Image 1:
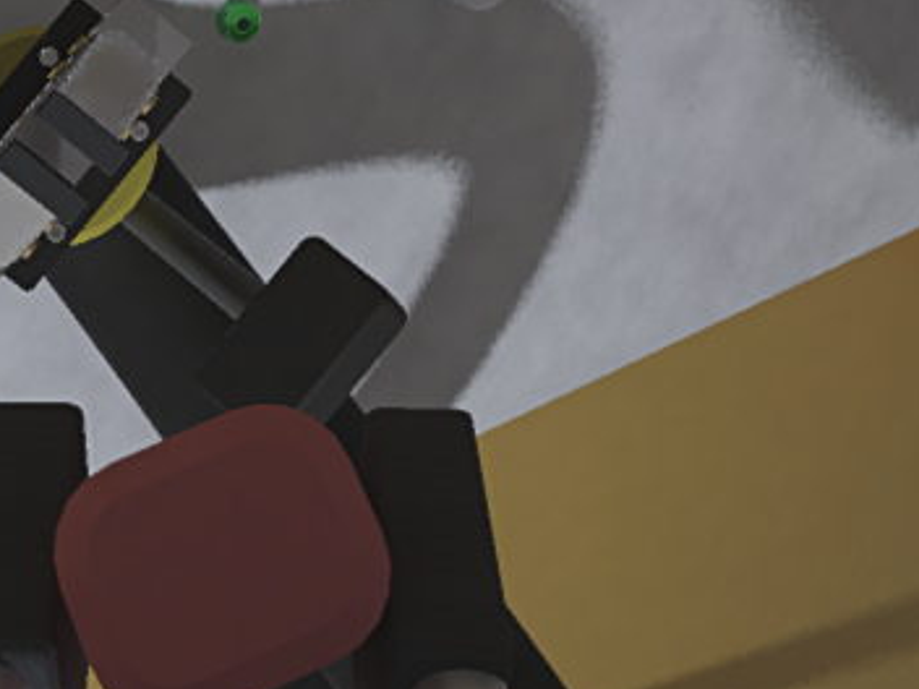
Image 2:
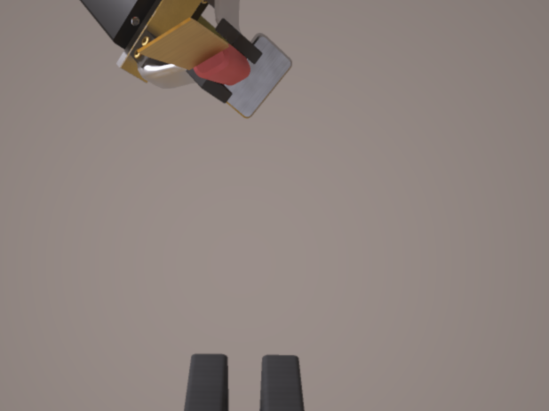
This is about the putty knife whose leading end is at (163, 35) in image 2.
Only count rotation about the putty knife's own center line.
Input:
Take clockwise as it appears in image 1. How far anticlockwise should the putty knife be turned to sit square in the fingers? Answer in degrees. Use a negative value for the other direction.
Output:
-24
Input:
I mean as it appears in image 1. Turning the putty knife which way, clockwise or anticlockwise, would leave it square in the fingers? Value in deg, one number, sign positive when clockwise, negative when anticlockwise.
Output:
24
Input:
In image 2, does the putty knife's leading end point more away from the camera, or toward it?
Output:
toward
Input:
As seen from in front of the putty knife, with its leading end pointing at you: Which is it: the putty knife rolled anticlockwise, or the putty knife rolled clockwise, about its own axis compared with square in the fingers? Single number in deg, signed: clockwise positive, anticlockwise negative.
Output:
24
